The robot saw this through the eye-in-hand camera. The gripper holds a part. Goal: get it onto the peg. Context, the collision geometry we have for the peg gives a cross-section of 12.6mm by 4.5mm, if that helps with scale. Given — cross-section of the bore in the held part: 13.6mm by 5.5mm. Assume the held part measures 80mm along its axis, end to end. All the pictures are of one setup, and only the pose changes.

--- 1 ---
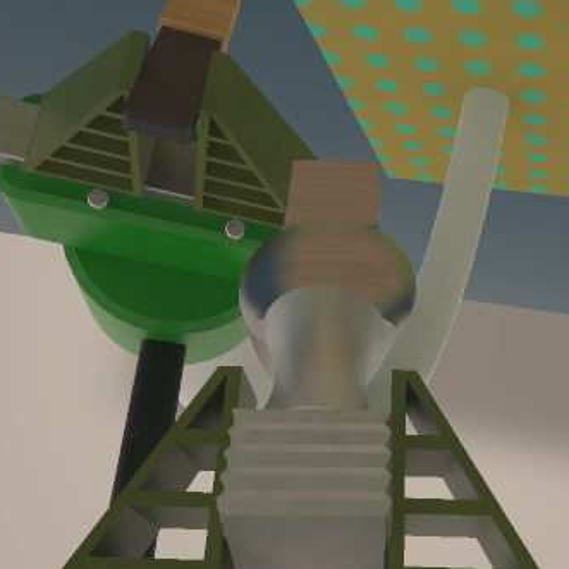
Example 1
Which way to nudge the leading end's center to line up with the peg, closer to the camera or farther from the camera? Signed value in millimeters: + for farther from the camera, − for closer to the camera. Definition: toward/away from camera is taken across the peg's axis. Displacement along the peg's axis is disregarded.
0
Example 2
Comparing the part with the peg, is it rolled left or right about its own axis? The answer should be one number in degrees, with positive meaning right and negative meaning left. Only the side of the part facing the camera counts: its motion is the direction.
-16
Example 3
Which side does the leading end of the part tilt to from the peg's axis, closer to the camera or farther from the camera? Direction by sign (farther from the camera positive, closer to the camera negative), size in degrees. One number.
0
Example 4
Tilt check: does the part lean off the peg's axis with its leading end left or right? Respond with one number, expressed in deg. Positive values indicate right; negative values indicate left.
0
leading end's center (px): (336, 178)

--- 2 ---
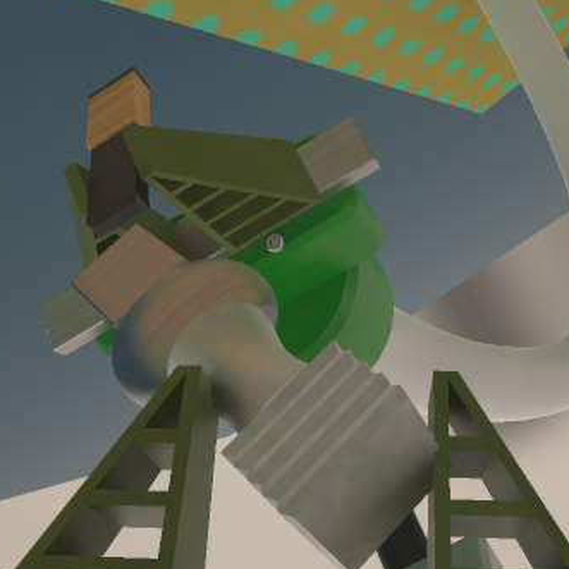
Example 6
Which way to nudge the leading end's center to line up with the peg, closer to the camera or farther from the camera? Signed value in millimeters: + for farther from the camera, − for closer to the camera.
0
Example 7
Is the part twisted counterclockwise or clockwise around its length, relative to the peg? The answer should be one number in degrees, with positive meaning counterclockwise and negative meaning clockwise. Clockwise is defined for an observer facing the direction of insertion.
-1
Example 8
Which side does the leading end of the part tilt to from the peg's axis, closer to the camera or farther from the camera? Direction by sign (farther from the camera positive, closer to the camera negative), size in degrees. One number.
13
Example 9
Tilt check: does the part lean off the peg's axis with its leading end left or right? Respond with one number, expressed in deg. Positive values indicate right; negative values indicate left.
-22
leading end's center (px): (116, 266)

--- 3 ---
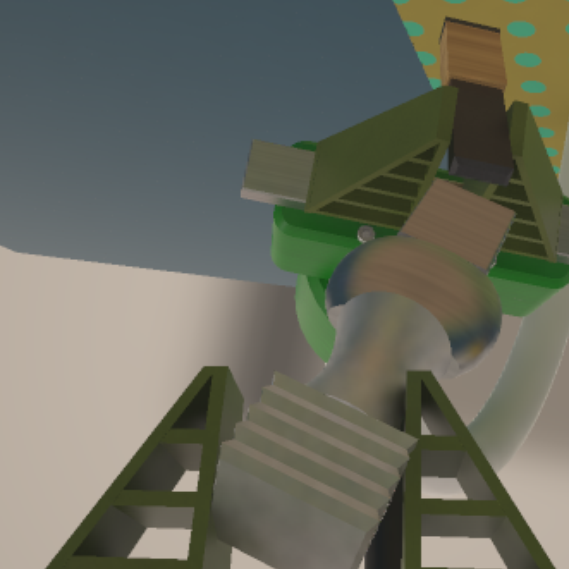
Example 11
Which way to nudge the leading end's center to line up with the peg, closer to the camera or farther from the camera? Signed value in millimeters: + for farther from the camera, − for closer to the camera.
1
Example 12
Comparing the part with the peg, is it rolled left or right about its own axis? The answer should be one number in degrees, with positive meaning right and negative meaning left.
2
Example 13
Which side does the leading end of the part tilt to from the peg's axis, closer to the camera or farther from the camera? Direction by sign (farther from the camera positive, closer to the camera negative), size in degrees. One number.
7
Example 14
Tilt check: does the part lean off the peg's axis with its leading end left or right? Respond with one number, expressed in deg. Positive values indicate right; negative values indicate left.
18
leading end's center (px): (469, 212)

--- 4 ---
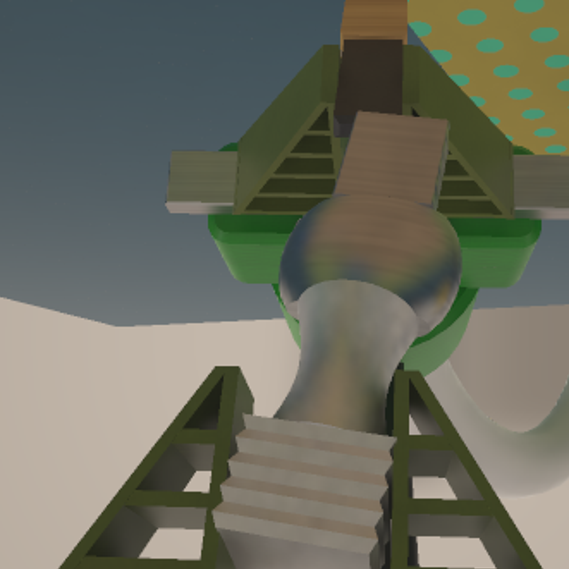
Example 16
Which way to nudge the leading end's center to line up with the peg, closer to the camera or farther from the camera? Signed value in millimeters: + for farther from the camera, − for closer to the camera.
1
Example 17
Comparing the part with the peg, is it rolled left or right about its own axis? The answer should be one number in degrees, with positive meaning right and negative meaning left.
0
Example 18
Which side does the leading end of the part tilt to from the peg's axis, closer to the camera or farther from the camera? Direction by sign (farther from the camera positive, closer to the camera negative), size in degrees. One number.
-14
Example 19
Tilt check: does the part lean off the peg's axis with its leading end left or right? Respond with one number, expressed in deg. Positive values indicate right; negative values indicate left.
8
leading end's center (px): (402, 133)

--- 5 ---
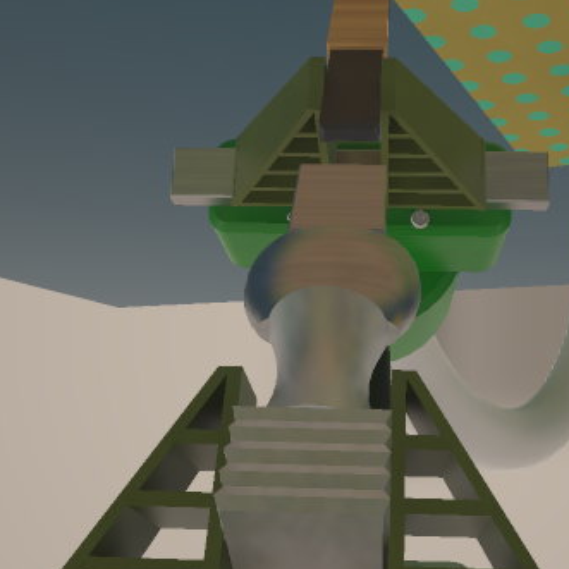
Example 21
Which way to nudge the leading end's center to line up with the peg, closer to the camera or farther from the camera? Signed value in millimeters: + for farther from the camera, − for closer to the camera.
0
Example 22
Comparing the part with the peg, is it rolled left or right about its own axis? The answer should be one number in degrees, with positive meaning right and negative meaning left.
0
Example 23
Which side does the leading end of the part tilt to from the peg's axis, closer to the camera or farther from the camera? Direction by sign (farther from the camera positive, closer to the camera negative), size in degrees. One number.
0
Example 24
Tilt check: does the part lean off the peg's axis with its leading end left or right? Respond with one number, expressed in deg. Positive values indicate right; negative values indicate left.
0
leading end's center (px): (343, 183)

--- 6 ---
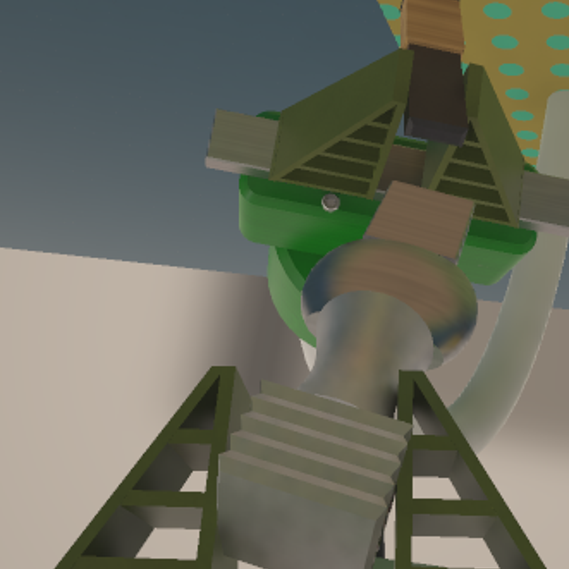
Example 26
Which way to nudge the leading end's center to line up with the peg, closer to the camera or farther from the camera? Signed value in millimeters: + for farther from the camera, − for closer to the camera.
-4
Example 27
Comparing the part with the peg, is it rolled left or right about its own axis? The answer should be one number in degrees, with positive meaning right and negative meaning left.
-4
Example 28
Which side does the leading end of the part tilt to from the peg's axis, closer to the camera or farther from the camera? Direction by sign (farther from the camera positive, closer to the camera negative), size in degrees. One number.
6
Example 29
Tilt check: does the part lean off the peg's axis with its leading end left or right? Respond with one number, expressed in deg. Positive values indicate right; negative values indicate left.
13
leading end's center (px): (429, 209)

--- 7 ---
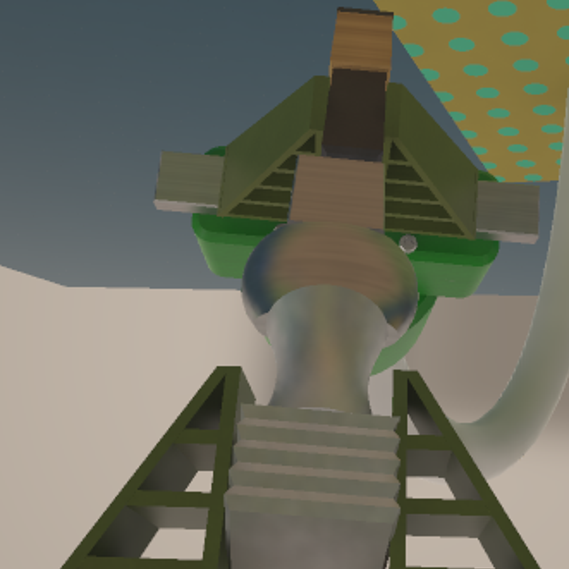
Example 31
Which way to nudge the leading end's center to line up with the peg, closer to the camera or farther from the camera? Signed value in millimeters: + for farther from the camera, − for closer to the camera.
3
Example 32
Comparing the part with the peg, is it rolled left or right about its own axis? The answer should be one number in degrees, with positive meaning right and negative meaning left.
1
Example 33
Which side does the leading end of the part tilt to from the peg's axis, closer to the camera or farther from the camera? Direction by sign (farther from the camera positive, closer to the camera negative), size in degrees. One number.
-1
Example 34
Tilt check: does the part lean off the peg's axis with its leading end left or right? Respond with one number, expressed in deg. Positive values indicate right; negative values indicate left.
-1
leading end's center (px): (339, 177)

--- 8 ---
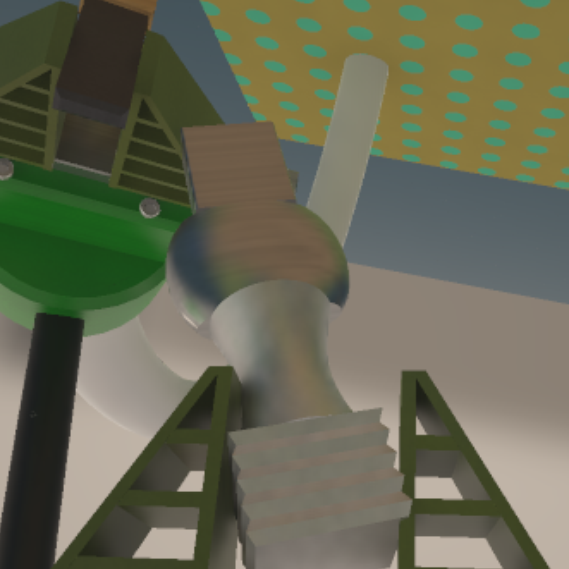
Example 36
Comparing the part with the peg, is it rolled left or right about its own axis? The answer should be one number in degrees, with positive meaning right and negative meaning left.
-18
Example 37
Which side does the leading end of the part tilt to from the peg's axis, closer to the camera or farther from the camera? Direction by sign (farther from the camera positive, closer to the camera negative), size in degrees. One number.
-3
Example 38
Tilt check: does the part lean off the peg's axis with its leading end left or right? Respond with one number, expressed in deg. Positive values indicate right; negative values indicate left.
-11
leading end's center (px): (227, 142)
